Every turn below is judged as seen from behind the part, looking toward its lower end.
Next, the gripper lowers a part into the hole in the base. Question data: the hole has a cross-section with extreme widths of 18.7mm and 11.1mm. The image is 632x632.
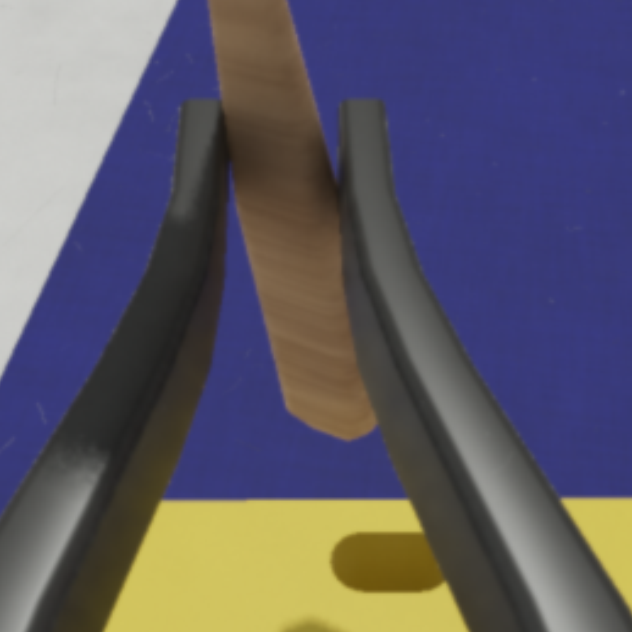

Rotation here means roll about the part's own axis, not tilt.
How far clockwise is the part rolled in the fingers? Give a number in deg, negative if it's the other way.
27
